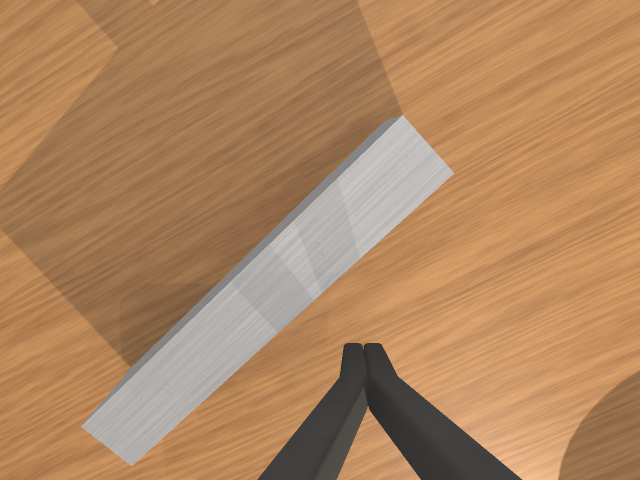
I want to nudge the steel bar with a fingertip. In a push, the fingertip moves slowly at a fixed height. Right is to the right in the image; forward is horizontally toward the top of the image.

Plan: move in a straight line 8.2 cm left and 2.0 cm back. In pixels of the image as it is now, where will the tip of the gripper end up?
(113, 413)

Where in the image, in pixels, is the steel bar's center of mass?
(260, 289)

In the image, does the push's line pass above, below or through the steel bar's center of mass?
Below it

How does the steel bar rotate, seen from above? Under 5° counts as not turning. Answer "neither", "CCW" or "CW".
CW

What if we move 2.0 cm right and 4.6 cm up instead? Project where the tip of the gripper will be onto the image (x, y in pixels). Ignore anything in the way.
(480, 479)
